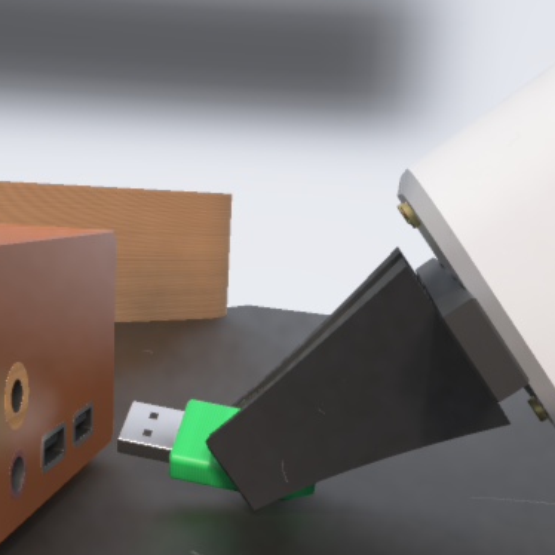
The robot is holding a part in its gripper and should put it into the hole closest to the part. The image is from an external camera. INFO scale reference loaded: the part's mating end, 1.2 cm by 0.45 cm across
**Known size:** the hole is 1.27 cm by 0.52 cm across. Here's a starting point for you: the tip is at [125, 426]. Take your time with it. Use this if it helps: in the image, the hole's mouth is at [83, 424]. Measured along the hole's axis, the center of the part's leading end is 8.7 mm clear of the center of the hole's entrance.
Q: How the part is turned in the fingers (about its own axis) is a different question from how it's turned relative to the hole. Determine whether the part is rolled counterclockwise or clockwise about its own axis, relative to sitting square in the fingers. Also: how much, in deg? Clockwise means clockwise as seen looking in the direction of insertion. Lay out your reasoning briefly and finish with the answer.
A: Across its tip, its midline runs from [117, 445] to [132, 407]
Square in the fingers, that would run from [118, 432] to [131, 420]
So it's rolled about 32° counterclockwise
Answer: Counterclockwise, 32°
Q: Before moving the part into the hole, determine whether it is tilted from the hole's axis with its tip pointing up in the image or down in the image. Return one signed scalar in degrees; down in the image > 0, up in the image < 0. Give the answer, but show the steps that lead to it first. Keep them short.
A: Tip at [125, 426]
10 mm back along its center line: [169, 435]
If it were straight, that would be at [170, 429]
The difference has a component of 5.6 px down in the image
At about 4.63 px/mm, that's 5.6 / 4.63 = 1.2 mm
Its back end leans asin(1.2 / 10) = 7° that way, so its tip points up in the image
Answer: -7
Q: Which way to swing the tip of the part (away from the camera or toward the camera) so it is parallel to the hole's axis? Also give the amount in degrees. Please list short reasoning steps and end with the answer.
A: Tip at [125, 426]
10 mm back along its center line: [169, 435]
If it were straight, that would be at [170, 429]
The difference has a component of 0.3 px away from the camera
At about 0.86 px/mm, that's 0.3 / 0.86 = 0.3 mm
Its back end leans asin(0.3 / 10) = 2° that way, so its tip points toward the camera
Answer: Away, 2°
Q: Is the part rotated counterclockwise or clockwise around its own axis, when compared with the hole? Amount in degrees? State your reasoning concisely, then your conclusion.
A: Across its tip, its midline runs from [117, 445] to [132, 407]
Matched to the hole, that would run from [118, 432] to [131, 420]
So it's rolled about 32° counterclockwise
Answer: Counterclockwise, 32°
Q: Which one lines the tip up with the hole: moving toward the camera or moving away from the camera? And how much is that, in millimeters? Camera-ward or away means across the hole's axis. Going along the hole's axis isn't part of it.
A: Toward, 2.1 mm
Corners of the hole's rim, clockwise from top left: [74, 418], [91, 406], [91, 429], [74, 442]
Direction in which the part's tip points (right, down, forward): [-0.98, -0.20, 0.05]
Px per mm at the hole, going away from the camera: 1.3
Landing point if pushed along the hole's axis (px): [85, 423]
